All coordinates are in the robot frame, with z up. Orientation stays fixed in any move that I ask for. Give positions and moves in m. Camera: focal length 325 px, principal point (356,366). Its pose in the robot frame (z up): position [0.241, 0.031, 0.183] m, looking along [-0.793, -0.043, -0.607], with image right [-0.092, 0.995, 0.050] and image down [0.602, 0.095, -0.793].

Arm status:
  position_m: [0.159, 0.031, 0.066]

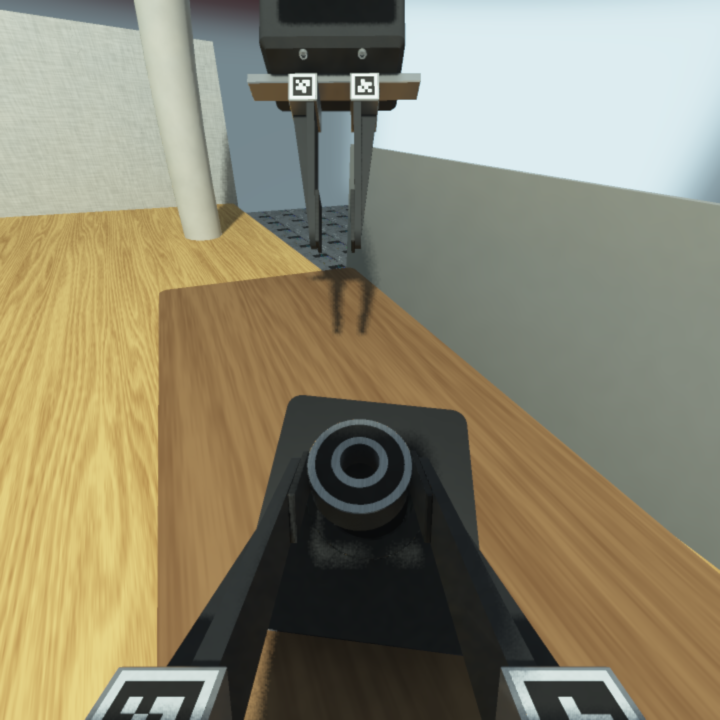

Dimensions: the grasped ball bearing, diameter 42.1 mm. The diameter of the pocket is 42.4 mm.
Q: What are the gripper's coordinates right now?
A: [0.159, 0.031, 0.066]
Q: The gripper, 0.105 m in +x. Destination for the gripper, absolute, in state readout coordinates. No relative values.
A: [0.264, 0.031, 0.066]
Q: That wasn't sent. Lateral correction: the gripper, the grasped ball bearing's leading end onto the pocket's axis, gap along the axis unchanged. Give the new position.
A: [0.158, 0.035, 0.066]
